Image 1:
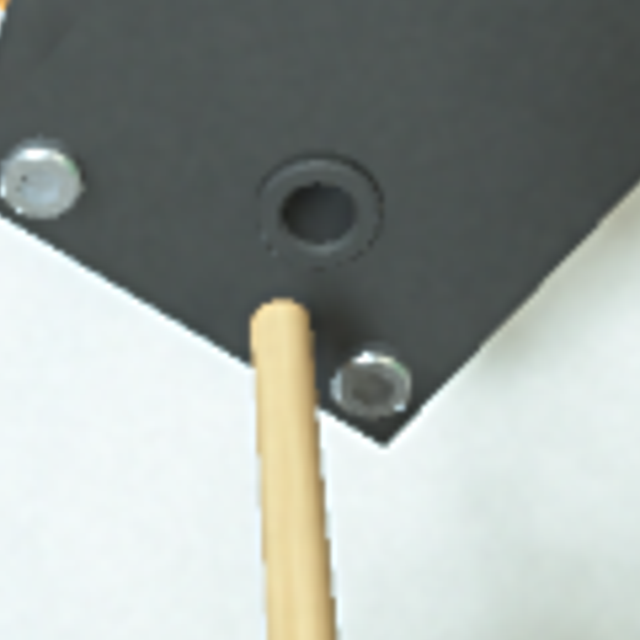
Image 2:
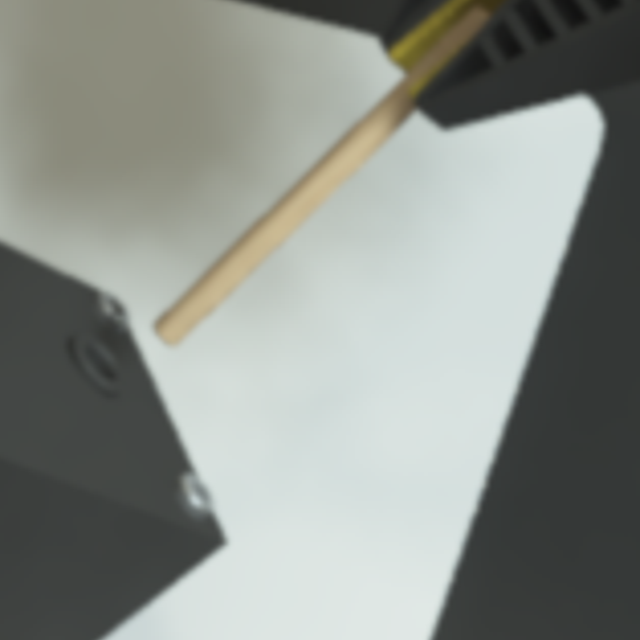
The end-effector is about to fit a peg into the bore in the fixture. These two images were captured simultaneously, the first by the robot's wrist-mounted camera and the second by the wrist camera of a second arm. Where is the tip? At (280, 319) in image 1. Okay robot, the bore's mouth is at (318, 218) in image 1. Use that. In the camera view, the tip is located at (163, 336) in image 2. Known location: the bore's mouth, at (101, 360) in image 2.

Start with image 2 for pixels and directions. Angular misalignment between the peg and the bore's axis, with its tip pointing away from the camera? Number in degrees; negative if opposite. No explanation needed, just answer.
-4

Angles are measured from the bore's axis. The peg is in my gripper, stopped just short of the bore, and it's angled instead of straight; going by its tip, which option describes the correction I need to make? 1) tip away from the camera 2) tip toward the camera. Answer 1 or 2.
1

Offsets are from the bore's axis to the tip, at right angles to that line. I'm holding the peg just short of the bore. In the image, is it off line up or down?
down

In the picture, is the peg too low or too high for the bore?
It's too low in the picture.

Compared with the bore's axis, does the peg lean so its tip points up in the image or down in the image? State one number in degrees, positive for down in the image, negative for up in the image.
5

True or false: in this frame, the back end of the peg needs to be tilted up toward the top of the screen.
False

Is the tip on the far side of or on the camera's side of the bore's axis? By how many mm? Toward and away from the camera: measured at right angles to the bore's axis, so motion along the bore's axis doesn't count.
3 mm to the far side

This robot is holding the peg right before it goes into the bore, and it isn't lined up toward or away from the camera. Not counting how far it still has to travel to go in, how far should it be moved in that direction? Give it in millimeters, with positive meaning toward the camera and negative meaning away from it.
+3 mm

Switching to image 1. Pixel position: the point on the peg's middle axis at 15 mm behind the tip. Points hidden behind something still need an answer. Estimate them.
(291, 484)

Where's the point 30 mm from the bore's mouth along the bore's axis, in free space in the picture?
(313, 519)

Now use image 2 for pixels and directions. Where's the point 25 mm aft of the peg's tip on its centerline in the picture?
(295, 207)

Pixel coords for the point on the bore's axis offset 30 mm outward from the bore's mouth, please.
(269, 221)

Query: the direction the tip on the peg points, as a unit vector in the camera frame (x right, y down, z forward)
[-0.69, 0.69, 0.23]

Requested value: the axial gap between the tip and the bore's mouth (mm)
8

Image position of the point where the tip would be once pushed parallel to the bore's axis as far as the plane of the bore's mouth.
(121, 370)

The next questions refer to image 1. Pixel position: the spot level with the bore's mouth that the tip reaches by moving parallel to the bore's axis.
(283, 253)
